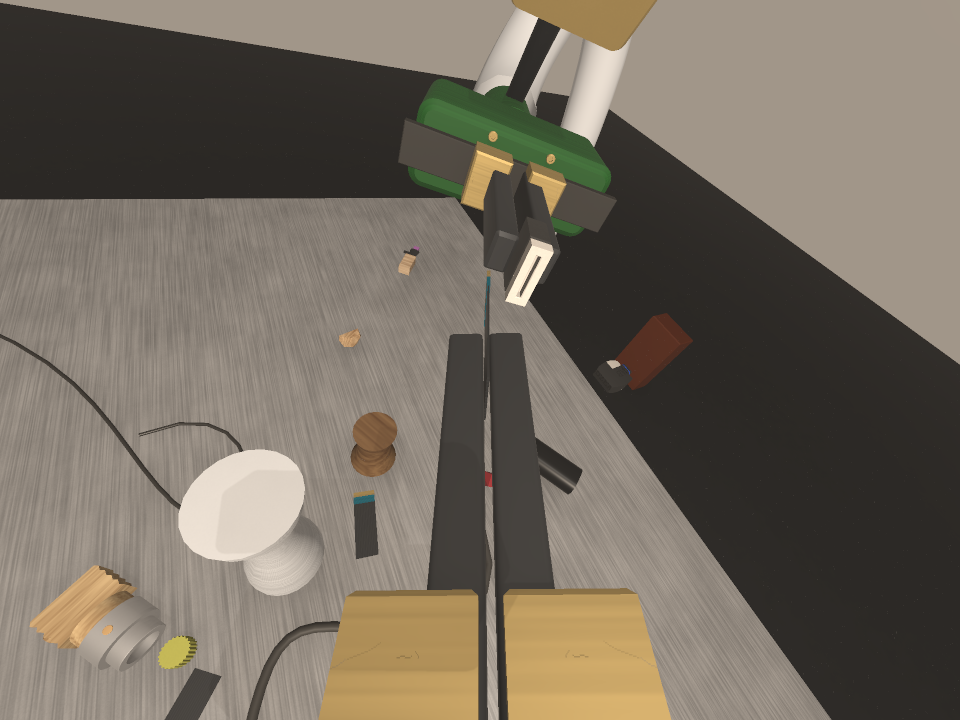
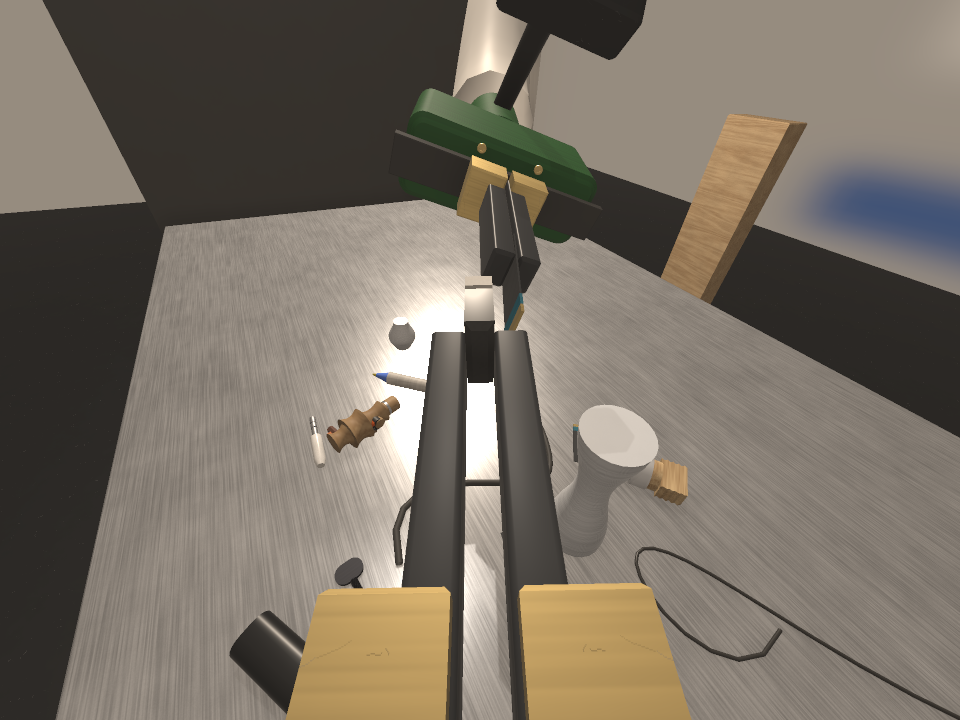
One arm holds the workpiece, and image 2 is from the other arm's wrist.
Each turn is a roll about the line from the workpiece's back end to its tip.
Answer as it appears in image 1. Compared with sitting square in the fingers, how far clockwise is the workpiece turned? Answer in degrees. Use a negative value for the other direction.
4
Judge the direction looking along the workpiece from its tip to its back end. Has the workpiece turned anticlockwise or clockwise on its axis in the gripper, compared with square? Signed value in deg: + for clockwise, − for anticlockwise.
-4
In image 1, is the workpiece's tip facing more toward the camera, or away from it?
away
